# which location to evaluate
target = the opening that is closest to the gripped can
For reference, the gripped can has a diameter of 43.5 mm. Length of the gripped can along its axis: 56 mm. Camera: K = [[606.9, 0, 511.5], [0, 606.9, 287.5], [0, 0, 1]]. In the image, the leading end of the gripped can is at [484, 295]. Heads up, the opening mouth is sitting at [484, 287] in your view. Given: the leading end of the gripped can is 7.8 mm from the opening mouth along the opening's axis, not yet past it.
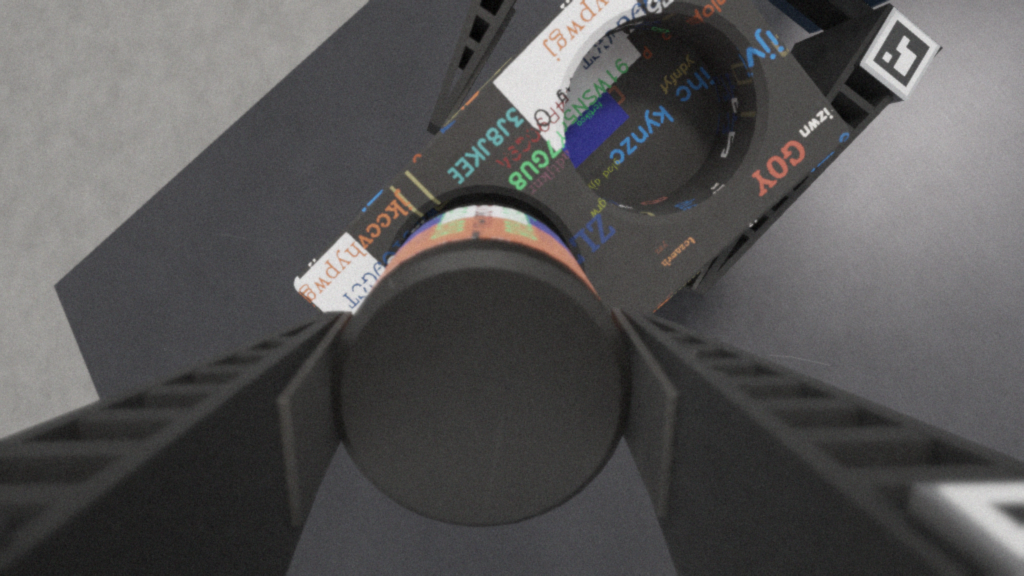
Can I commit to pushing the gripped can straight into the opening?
Yes. It's lined up and straight, so push it straight in.

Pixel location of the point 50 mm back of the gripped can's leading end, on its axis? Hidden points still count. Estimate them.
[482, 386]

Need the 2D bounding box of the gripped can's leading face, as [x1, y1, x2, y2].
[398, 210, 569, 374]

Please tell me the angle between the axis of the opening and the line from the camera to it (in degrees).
15 deg

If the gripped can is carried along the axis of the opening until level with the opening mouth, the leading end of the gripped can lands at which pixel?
[484, 287]
